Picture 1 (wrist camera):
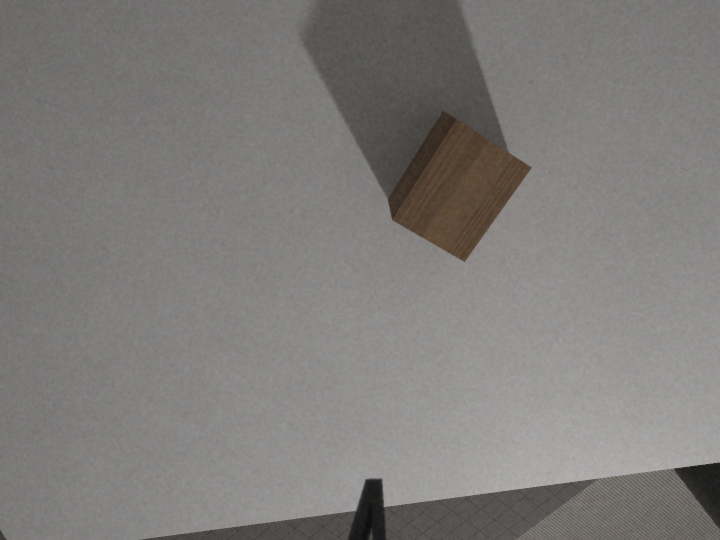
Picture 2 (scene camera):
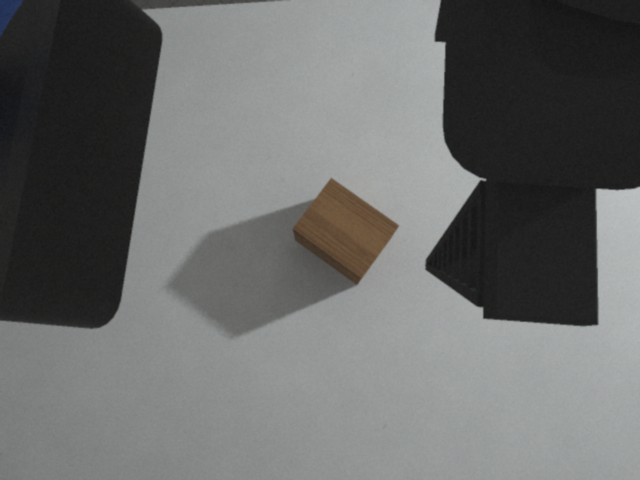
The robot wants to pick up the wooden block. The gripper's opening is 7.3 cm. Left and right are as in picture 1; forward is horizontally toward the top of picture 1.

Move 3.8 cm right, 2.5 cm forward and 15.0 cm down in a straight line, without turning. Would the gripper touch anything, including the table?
Yes.
